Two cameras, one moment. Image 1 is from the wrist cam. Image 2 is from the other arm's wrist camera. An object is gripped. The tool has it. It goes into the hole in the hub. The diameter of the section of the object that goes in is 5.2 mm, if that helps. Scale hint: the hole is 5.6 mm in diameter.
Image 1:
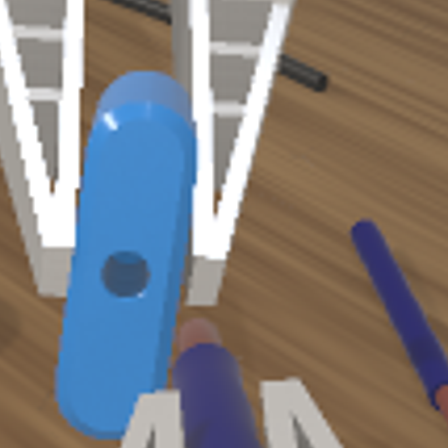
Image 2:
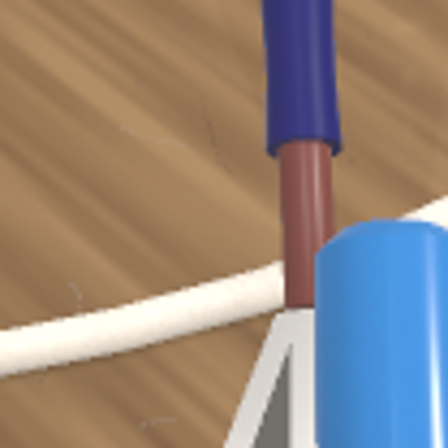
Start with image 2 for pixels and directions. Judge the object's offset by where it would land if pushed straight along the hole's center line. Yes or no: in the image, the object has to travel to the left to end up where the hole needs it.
No
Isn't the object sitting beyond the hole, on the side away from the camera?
Yes
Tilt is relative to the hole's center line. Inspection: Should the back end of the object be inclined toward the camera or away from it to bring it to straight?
The back end should be inclined 3° away from the camera.
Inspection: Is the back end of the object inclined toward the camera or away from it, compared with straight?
The back end is inclined 3° toward the camera.
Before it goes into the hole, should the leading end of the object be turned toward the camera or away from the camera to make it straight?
toward
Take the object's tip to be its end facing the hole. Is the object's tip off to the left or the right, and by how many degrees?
The right, 2°
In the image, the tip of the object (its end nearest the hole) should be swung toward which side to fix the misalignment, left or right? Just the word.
left
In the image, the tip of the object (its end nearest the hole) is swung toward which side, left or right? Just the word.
right
